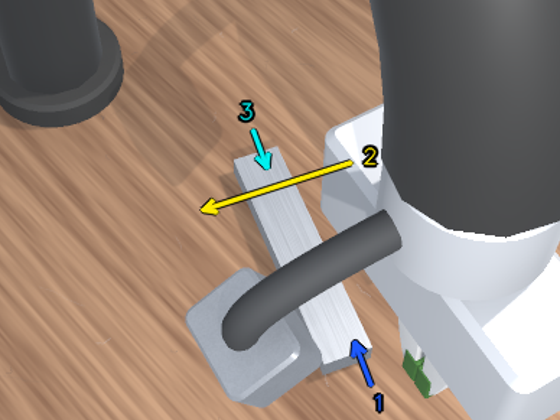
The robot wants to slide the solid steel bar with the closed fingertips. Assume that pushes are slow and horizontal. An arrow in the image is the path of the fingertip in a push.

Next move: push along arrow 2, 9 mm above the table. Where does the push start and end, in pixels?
From [350, 162] to [203, 210]

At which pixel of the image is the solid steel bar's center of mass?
[298, 254]

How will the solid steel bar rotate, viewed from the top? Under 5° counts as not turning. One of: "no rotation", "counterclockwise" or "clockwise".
counterclockwise
